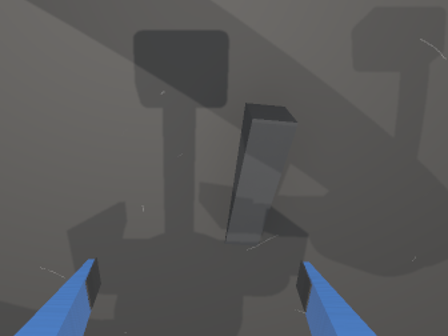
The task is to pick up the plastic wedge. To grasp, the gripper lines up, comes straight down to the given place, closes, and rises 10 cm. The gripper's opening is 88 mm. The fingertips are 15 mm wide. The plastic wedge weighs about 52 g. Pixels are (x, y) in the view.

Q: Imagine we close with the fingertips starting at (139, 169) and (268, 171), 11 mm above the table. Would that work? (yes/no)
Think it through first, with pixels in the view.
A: Way in: a finger hits the plastic wedge at (274, 170).
Answer: no
